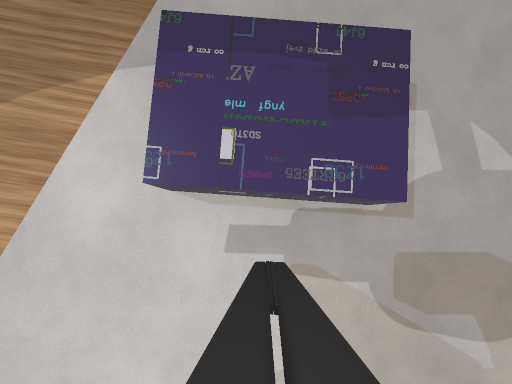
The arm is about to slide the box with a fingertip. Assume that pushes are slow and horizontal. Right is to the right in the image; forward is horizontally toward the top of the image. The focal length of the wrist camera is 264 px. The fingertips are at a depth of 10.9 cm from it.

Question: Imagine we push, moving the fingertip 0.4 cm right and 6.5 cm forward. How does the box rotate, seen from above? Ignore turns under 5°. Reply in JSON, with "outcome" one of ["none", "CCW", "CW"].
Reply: {"outcome": "none"}
